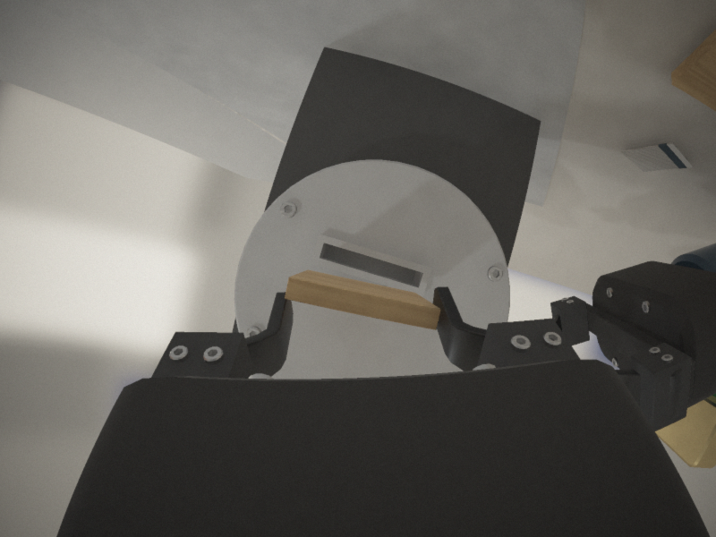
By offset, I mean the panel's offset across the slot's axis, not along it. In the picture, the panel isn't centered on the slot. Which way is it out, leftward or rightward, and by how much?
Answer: Leftward, 4.9 mm

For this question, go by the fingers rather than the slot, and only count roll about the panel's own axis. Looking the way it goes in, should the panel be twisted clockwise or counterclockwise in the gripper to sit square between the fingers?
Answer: It should be twisted counterclockwise in the gripper.

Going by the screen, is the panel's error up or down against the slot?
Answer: The error is down on the screen.

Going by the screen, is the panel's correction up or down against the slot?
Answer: The correction is up on the screen.

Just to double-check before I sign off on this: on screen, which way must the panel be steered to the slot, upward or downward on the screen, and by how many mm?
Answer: Upward, 8.6 mm

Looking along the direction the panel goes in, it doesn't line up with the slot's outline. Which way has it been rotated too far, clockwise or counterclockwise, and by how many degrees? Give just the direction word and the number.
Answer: counterclockwise 4.7
